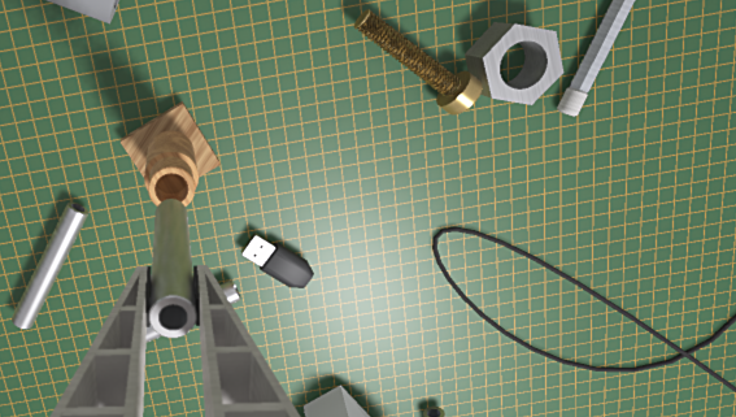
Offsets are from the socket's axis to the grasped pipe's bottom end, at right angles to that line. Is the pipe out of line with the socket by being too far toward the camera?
No
